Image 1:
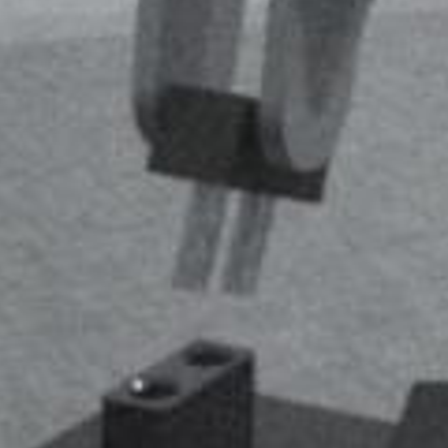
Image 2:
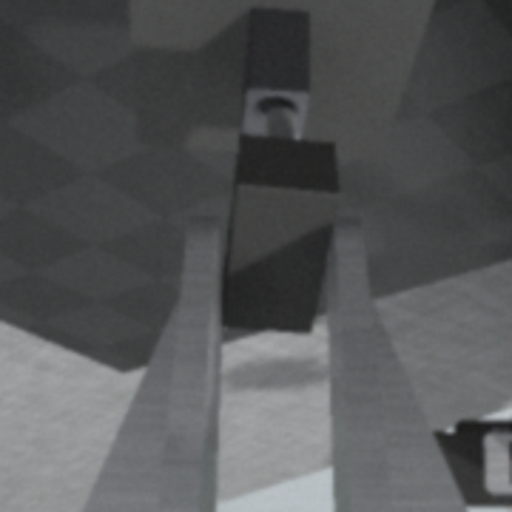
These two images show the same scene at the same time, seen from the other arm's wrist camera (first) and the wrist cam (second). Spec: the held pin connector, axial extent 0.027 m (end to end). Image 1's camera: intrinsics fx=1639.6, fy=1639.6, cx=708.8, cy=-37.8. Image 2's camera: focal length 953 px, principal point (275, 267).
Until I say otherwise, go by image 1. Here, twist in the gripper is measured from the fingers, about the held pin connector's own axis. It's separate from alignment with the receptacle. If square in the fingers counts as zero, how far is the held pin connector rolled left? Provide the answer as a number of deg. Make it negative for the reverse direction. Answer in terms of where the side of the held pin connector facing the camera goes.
7

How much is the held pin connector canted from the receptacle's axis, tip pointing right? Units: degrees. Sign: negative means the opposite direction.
-11

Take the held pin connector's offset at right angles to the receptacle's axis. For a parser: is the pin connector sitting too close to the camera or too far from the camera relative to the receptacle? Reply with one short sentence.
It is too far from the camera.

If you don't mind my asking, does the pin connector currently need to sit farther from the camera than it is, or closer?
closer

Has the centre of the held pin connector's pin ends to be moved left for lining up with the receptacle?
Yes

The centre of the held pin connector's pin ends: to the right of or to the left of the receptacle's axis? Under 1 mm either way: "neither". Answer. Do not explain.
Right

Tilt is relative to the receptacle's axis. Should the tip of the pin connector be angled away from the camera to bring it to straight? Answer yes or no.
yes

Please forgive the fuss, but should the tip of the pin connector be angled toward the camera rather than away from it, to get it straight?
No

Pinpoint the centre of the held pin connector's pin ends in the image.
(213, 292)

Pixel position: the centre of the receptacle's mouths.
(181, 372)

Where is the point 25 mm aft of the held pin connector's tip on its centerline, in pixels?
(253, 115)

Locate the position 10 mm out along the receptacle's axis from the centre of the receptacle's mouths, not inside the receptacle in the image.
(183, 302)

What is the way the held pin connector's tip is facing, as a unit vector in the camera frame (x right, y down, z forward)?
[-0.17, 0.96, -0.21]

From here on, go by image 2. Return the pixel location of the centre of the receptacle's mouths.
(272, 132)

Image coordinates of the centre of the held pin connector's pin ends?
(275, 153)

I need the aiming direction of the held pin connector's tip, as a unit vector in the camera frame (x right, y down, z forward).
[-0.01, -0.65, 0.76]

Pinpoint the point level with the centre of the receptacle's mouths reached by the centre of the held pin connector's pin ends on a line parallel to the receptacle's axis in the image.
(276, 106)

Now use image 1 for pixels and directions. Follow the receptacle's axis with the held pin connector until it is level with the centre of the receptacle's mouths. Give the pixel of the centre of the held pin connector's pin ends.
(211, 354)

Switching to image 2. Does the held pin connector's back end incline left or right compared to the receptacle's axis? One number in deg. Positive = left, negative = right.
-1
